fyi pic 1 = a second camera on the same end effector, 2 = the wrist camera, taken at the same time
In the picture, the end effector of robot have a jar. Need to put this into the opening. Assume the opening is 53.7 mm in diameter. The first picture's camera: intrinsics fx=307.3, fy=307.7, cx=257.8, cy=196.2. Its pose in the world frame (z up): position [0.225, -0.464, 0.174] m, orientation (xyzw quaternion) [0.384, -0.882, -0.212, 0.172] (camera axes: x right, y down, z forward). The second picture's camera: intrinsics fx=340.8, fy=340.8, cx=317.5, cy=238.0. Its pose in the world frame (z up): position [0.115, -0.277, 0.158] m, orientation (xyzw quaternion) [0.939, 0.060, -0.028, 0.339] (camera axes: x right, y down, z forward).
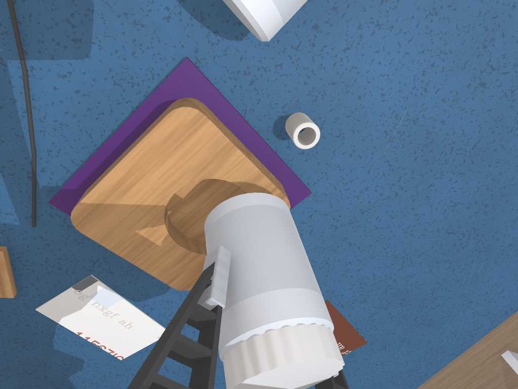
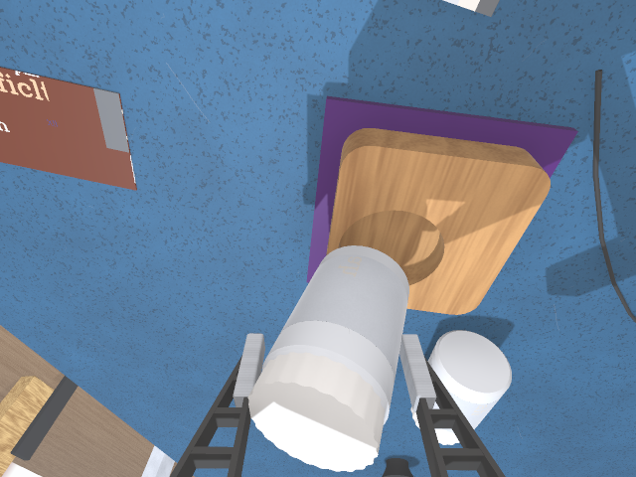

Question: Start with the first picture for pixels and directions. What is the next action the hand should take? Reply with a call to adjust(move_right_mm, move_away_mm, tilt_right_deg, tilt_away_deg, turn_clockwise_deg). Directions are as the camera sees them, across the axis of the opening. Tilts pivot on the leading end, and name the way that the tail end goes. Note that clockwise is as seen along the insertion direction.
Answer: adjust(-20.3, 1.5, -4, -15, 0)
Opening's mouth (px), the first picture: (211, 219)
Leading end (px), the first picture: (247, 221)
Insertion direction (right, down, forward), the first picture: [-0.14, -0.51, 0.85]
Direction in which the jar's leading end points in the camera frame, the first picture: [-0.21, -0.70, 0.68]
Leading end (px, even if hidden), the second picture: (362, 283)
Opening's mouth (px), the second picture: (390, 253)
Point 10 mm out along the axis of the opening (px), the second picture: (391, 266)
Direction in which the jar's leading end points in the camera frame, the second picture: [0.32, -0.49, 0.81]
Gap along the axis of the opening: 7.7 mm
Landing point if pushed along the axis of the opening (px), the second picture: (362, 273)
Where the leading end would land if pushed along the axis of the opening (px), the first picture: (246, 213)
